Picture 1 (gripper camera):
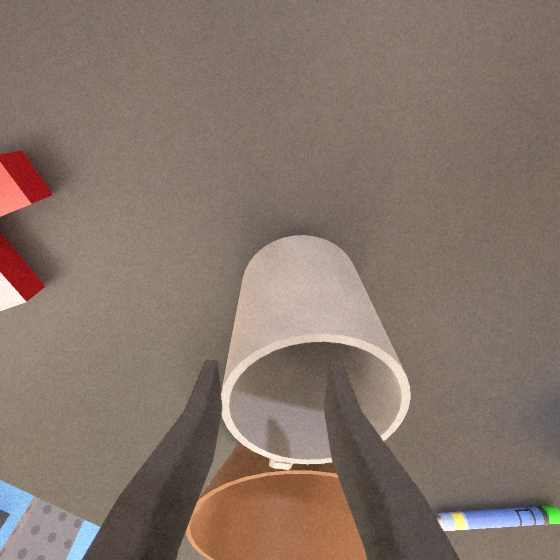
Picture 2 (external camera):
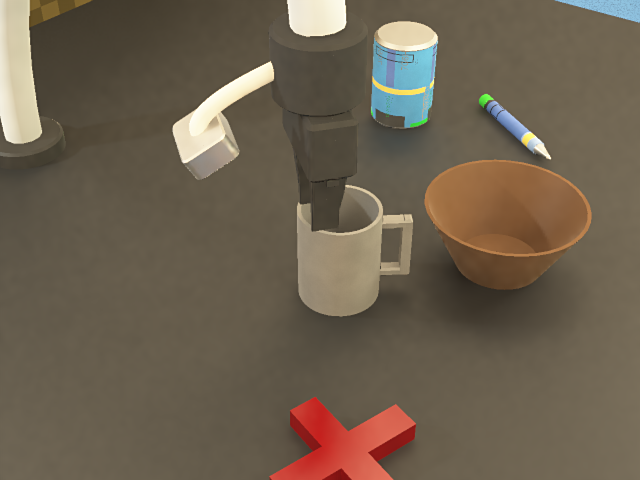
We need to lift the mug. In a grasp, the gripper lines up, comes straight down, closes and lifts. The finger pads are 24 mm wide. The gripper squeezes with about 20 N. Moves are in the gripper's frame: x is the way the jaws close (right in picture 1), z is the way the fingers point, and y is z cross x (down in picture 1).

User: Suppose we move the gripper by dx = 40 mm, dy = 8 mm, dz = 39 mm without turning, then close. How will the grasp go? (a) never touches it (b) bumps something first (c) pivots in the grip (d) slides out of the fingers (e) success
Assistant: e

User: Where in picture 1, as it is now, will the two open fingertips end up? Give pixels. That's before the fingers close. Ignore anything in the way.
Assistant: [322, 332] and [400, 332]
